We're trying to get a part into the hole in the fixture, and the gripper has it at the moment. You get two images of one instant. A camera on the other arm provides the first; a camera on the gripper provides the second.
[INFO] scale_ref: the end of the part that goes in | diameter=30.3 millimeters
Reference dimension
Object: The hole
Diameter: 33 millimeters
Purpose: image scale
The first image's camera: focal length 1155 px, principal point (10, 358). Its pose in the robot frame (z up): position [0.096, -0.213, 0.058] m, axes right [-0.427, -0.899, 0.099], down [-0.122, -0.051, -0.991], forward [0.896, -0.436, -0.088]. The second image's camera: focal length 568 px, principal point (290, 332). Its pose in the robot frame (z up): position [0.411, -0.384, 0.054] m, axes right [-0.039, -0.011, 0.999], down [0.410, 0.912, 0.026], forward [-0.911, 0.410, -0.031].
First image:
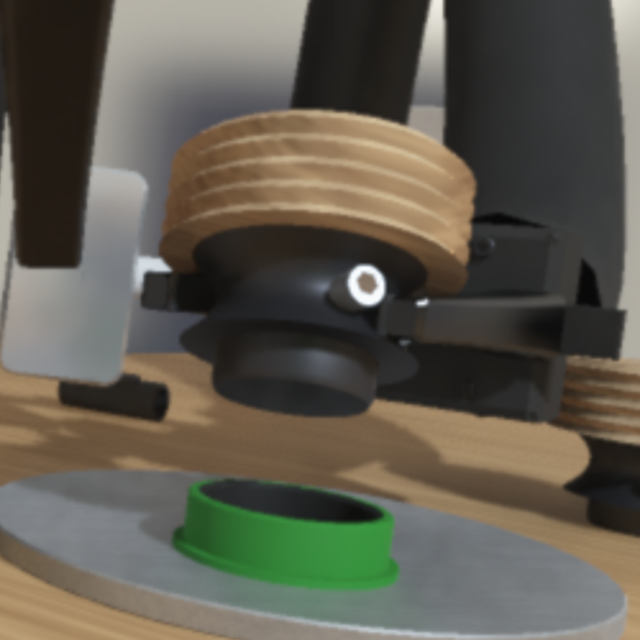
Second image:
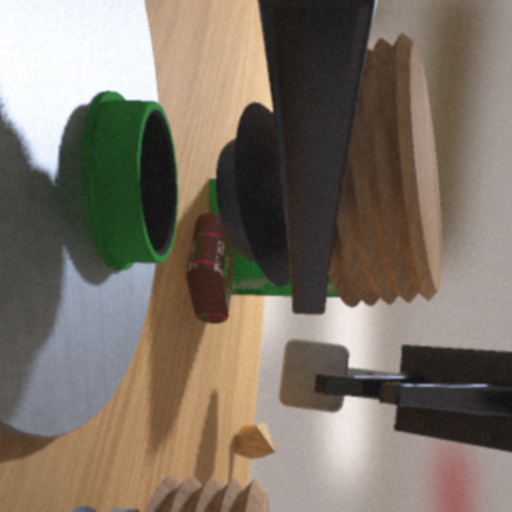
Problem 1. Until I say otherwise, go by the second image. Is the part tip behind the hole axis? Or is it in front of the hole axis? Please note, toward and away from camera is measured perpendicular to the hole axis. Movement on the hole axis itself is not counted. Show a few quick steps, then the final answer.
The second image: tip at (242, 202), hole at (160, 184)
The first image: tip at (289, 398), hole at (289, 500)
Let g be the gap along the axis, d the offset away from the second image's camera, and s the offset downward in the second image
s ≈ 3.8 mm
In the second image it looks 19.9 mm out along the axis: 0.97 g + 0.25 d = 19.9
In the first image it looks -2.2 mm across the axis (right is positive): 0.49 d - 0.87 s = -2.2
Solving: g = 19.9 mm, d = 2.3 mm
=> behind

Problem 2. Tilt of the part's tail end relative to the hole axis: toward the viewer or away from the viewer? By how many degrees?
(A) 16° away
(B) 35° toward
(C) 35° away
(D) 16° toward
D

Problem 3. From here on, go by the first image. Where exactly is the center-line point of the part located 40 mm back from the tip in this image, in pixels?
(315, 202)

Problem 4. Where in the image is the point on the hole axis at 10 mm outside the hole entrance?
(295, 449)

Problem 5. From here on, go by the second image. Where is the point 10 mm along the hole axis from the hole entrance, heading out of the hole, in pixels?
(200, 185)

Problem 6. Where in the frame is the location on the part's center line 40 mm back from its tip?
(401, 176)

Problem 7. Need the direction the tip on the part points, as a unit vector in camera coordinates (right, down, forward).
[-0.94, 0.07, 0.34]

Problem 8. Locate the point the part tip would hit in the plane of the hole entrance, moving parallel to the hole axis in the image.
(163, 200)

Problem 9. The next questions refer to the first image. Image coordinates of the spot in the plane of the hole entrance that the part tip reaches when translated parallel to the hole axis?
(277, 502)

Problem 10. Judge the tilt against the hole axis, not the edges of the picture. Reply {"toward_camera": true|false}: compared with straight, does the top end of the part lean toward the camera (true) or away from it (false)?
{"toward_camera": false}

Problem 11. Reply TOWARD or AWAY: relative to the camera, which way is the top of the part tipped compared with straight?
AWAY
